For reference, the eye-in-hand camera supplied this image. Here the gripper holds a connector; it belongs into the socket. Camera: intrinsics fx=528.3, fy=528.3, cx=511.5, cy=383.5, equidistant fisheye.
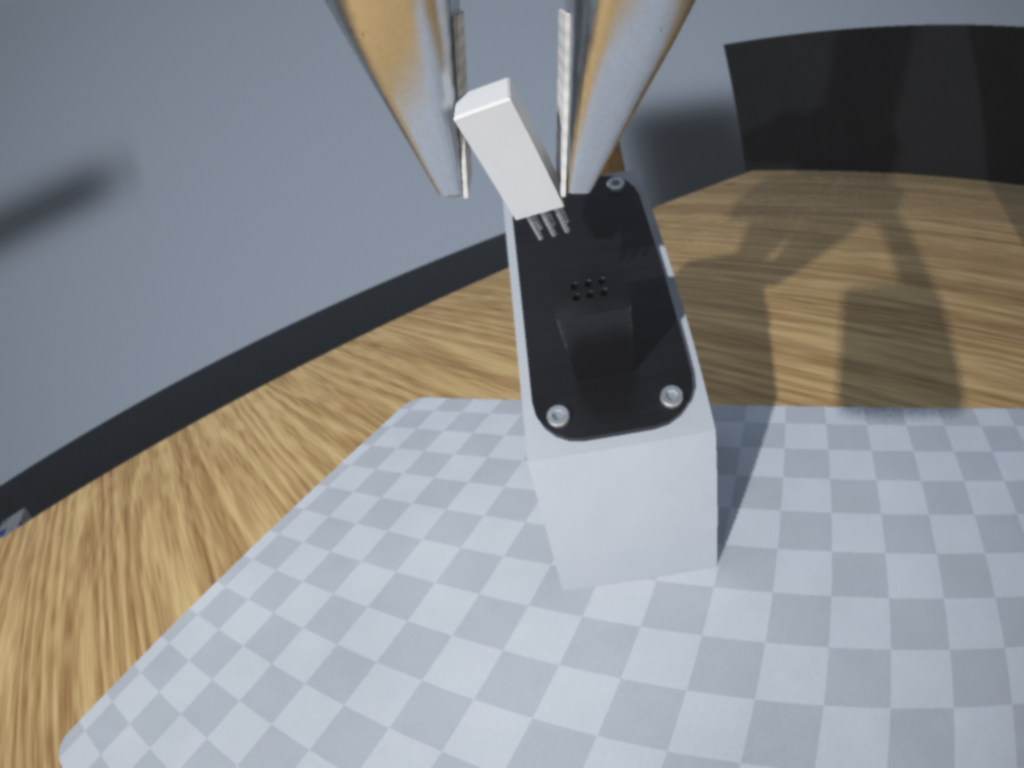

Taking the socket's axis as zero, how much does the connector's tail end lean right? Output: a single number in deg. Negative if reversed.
-9
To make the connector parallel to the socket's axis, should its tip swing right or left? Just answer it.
Left
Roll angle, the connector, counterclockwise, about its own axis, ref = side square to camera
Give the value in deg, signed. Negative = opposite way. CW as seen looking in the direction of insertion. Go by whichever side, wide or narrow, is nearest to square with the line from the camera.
-16
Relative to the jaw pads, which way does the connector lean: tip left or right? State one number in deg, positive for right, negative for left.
22
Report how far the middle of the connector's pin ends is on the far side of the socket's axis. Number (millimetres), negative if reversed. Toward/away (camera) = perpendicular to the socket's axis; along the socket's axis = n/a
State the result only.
11.0
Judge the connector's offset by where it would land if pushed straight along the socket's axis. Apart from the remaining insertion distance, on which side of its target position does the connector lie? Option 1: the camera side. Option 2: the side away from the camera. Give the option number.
2
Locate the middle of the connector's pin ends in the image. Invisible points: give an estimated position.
(553, 229)
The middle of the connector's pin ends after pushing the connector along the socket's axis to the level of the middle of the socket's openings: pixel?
(558, 248)
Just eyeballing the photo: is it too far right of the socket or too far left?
It's too far left.
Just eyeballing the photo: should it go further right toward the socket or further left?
It should go further right.
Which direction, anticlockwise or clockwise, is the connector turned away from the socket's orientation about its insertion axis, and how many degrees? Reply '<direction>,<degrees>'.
clockwise,3
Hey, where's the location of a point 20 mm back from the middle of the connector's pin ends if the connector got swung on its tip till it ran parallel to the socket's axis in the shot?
(531, 146)
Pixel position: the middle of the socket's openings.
(589, 289)
